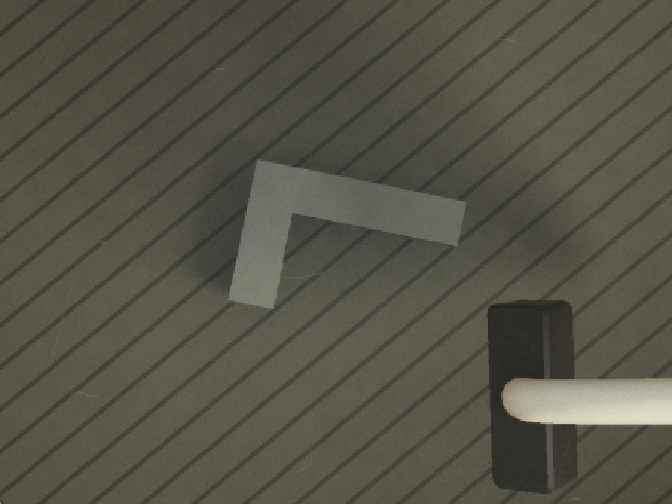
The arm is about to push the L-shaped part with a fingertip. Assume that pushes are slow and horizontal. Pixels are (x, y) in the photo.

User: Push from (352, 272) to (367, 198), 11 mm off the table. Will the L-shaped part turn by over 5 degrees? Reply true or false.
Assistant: true
